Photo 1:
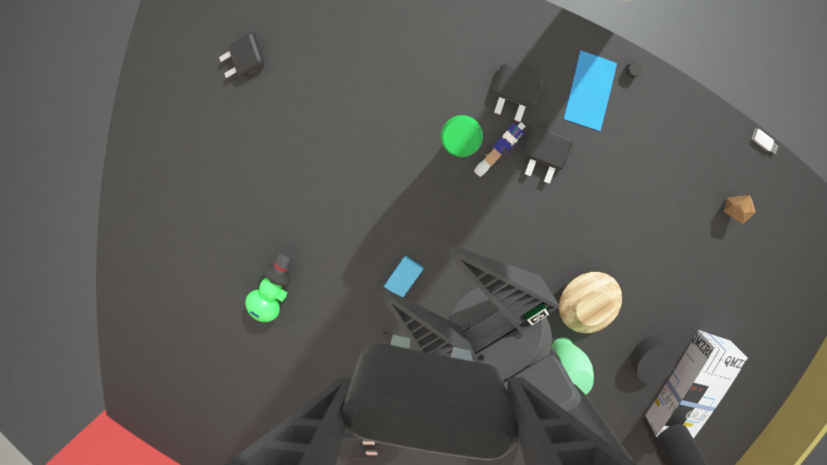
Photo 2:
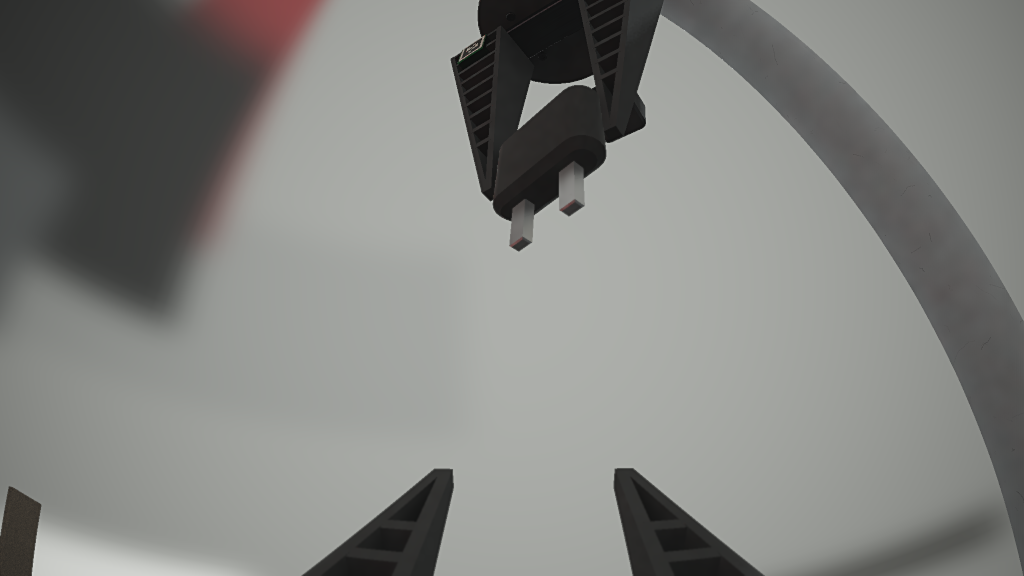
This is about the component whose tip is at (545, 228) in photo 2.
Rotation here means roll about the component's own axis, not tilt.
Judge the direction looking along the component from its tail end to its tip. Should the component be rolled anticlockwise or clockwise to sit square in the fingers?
Anticlockwise
